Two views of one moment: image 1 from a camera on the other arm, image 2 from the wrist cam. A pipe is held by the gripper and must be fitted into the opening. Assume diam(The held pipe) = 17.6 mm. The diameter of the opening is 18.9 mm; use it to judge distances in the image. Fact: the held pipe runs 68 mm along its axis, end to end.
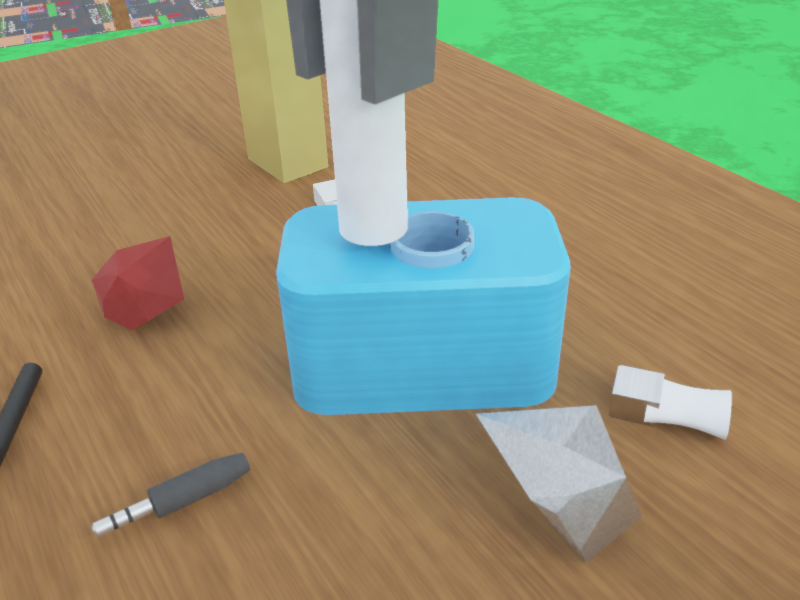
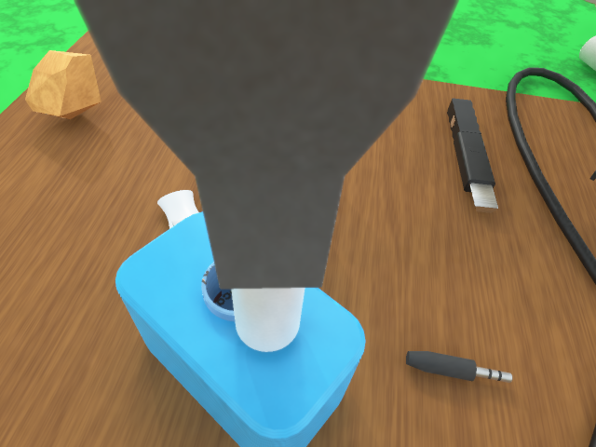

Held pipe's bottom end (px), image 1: (373, 227)
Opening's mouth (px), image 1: (432, 231)
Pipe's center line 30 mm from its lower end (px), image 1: (367, 117)
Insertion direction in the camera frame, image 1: [0.03, 0.80, 0.59]
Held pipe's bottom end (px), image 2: (267, 320)
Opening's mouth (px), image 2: (238, 281)
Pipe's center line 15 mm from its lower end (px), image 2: (268, 293)
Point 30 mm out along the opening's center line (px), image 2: (232, 215)
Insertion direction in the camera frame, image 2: [-0.06, 0.63, 0.77]
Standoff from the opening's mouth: 0.2 mm
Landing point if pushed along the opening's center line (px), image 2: (267, 321)
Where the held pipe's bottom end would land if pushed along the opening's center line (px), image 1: (373, 227)
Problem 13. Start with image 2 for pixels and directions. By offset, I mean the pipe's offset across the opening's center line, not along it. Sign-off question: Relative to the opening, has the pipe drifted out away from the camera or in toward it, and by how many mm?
In toward the camera, 13.1 mm
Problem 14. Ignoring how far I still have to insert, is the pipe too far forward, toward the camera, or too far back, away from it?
It's too far forward.
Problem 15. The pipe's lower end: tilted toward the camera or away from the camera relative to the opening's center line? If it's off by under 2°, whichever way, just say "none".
none
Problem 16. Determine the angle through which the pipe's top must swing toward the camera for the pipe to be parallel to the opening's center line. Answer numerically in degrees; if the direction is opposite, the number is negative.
0
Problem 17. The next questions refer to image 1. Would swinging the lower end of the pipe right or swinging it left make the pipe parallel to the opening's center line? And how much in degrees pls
0°
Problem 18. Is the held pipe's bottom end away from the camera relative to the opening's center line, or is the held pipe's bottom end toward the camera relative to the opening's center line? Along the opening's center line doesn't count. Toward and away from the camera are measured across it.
Away
